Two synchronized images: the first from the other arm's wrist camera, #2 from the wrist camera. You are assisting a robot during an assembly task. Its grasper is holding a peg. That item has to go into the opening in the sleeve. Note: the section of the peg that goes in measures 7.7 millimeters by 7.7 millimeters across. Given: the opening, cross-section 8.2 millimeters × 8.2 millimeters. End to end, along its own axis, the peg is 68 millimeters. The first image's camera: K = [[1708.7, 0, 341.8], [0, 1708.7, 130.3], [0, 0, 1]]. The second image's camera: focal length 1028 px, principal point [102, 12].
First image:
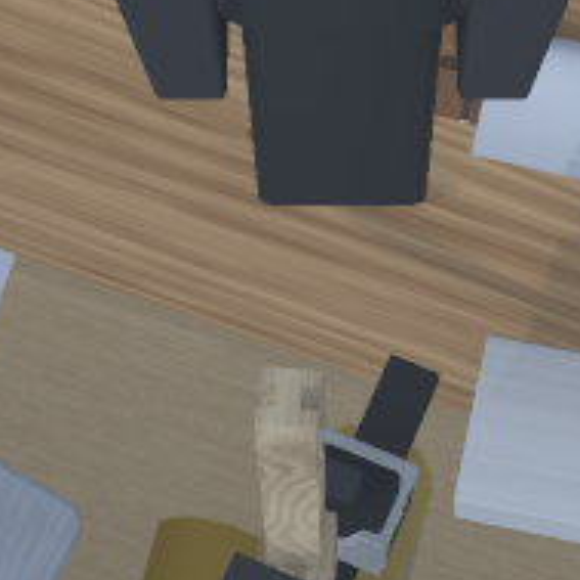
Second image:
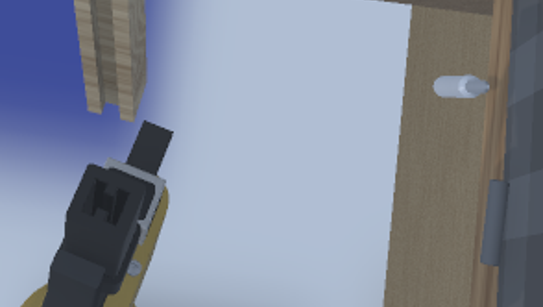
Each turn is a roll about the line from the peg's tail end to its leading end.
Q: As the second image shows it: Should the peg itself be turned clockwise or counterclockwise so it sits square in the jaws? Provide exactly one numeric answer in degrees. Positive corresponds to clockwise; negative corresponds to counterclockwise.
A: -17.8

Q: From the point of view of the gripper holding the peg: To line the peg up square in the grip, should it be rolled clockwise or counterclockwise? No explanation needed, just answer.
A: counterclockwise

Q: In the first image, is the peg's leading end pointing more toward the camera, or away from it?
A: toward

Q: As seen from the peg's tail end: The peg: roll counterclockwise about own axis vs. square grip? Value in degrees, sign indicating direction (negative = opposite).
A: -17.8
